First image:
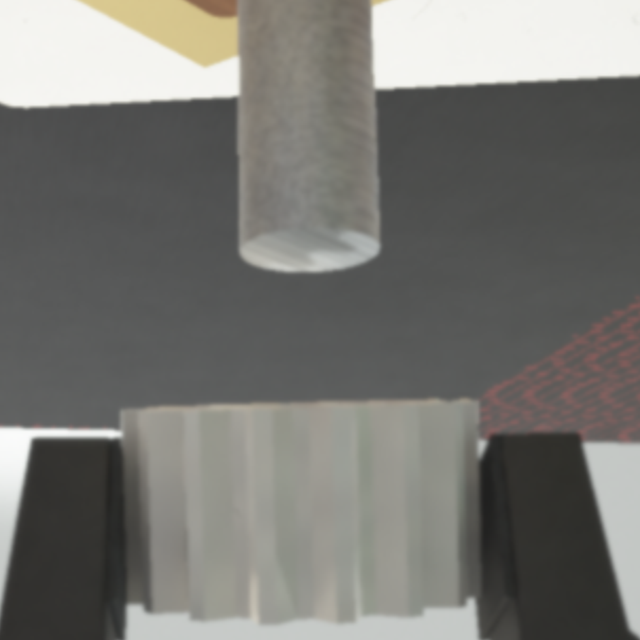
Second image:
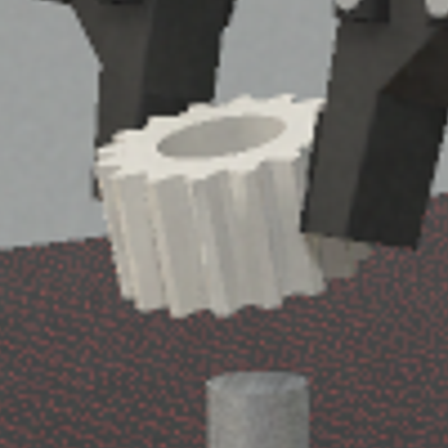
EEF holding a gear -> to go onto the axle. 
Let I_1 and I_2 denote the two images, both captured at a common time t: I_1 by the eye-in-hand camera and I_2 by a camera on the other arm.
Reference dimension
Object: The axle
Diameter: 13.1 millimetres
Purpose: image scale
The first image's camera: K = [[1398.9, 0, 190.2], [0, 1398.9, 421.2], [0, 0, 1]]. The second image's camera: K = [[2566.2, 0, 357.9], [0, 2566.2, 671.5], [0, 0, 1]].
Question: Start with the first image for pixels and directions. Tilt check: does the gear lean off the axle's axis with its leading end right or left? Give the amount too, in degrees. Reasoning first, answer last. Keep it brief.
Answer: Leading end at (297, 405)
10 mm back along its center line: (300, 513)
If it were straight, that would be at (299, 512)
The difference has a component of 0.7 px right
At about 10.94 px/mm, that's 0.7 / 10.94 = 0.1 mm
Its rear end leans asin(0.1 / 10) = 1° that way, so its leading end points left
Final answer: Left, 1 degree
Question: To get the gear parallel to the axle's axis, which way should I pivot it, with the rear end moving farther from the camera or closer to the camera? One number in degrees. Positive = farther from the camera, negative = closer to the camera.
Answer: -13
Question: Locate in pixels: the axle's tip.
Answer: (309, 250)
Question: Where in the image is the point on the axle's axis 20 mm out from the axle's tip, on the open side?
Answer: (314, 460)
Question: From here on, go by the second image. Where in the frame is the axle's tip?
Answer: (257, 382)
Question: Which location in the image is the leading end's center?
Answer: (245, 268)
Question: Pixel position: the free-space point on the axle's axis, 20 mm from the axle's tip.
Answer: (253, 228)
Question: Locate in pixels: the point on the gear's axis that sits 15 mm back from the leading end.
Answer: (225, 156)
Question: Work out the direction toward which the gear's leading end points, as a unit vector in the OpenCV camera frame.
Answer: [0.15, 0.86, 0.48]
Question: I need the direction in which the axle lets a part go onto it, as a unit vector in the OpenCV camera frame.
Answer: [0.01, 0.94, 0.33]
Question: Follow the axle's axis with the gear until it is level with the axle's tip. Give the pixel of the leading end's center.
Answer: (249, 380)
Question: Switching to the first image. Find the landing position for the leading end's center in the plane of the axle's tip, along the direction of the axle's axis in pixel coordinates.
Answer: (294, 251)
